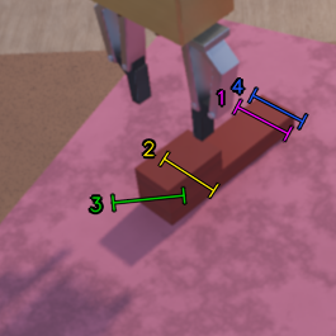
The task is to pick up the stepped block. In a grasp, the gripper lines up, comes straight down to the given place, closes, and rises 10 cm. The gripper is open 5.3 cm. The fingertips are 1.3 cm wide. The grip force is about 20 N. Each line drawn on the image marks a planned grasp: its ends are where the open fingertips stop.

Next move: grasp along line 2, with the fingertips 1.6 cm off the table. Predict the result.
It's held firmly, and lifts cleanly.
